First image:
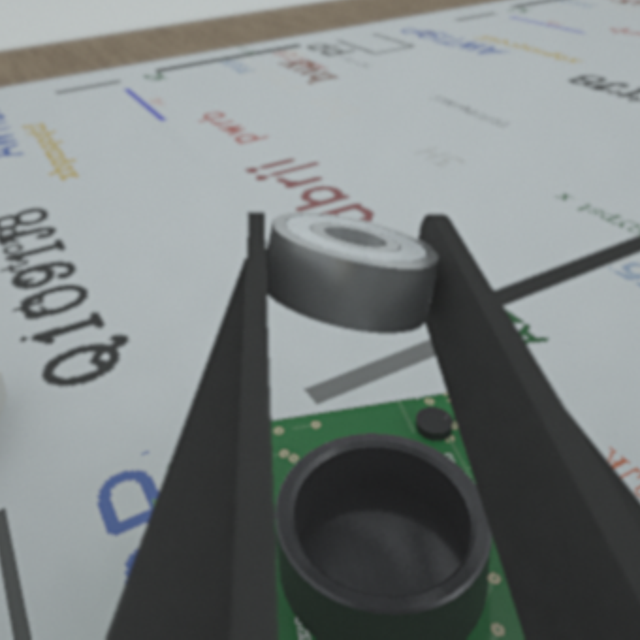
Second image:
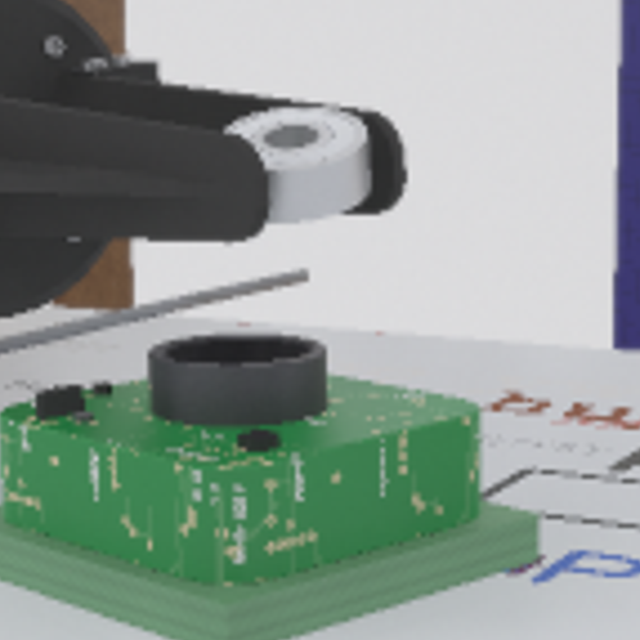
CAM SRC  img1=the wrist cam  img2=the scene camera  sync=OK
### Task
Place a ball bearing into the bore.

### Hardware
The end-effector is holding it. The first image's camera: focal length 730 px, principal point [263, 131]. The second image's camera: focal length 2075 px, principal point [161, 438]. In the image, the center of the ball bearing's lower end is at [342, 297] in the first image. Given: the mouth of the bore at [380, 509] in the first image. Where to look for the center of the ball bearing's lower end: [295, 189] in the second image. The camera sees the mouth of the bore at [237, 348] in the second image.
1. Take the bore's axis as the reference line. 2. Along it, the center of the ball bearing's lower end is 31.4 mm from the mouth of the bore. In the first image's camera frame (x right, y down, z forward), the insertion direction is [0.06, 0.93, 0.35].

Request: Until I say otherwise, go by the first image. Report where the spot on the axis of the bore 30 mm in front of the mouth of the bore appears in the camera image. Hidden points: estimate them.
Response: [381, 357]

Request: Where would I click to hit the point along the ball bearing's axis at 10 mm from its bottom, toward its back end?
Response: [354, 239]

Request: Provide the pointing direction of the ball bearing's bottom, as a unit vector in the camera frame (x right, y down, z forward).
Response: [-0.18, 0.98, 0.12]

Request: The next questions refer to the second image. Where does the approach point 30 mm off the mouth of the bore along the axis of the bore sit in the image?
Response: [234, 192]

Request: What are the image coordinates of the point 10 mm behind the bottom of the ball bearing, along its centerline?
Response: [291, 139]

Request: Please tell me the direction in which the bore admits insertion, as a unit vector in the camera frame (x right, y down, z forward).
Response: [0.03, 0.97, 0.23]

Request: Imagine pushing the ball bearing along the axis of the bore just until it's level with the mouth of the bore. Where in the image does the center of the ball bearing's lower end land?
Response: [297, 356]

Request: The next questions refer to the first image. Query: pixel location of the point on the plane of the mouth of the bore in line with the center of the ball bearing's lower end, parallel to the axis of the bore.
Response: [345, 445]

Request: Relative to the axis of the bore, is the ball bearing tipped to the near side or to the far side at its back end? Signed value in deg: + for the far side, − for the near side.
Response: 15

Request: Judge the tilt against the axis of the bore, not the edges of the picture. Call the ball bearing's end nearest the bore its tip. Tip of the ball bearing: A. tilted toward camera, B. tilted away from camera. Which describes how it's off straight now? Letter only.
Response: A

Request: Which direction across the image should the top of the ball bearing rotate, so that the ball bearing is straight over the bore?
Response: Left

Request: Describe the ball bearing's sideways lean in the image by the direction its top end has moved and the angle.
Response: Right, 12°

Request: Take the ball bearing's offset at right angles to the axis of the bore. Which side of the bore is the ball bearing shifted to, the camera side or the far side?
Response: The far side, 13 mm.

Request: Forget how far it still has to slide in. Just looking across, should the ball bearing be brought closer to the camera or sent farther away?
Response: closer
